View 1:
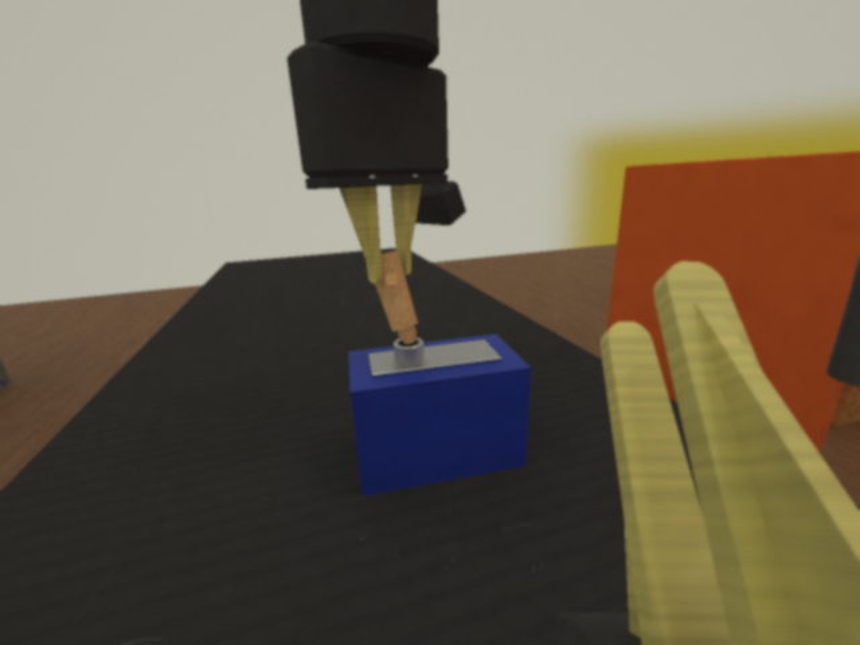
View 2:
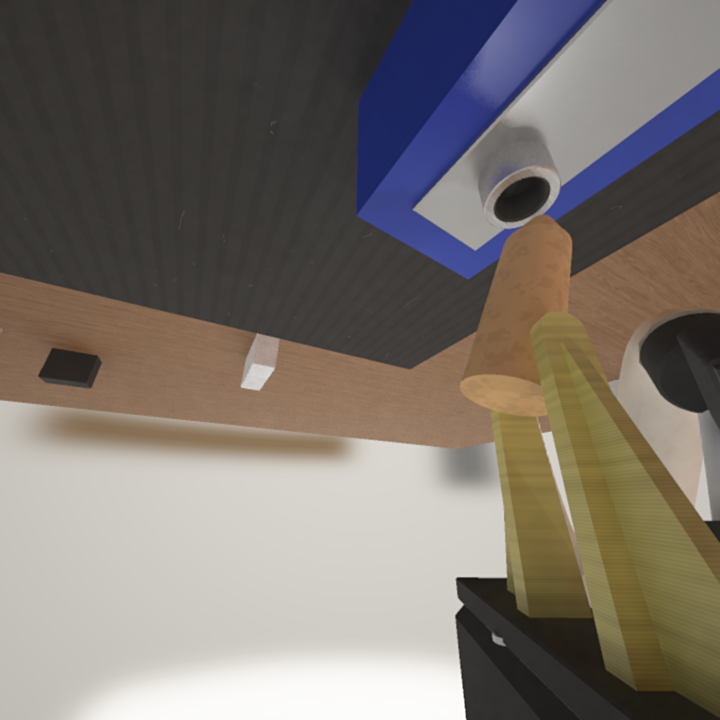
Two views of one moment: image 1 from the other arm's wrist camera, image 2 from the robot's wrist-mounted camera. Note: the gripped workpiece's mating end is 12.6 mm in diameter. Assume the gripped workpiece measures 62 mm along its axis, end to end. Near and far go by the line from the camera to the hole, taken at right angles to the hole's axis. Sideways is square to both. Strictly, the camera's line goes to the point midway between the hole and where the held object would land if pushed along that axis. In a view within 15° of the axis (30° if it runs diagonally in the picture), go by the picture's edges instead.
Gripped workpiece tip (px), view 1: [410, 342]
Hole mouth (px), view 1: [408, 342]
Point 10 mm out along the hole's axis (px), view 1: [407, 329]
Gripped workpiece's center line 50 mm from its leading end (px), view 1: [387, 273]
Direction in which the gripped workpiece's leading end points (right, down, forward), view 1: [0.30, 0.95, 0.08]
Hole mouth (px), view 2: [521, 201]
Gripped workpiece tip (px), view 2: [540, 223]
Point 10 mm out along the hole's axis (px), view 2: [528, 223]
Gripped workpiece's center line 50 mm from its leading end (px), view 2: [514, 354]
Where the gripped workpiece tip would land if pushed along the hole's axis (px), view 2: [537, 215]
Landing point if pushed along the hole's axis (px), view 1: [410, 347]
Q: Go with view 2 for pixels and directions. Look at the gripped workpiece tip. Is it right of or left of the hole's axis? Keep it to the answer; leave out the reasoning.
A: Right
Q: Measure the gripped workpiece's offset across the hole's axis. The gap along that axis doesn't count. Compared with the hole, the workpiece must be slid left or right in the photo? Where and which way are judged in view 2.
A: Left
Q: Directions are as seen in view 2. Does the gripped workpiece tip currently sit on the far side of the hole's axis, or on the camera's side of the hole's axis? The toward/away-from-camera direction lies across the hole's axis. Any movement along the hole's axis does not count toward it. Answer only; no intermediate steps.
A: Far side
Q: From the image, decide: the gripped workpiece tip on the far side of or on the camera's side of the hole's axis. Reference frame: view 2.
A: Far side
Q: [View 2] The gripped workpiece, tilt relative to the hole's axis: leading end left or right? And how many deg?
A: Right, 17°
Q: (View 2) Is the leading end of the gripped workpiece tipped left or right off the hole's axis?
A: Right
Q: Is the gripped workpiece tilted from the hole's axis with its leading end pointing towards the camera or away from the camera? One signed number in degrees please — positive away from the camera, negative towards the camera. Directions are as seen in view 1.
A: -15
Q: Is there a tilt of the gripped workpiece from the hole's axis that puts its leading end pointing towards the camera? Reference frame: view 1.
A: Yes
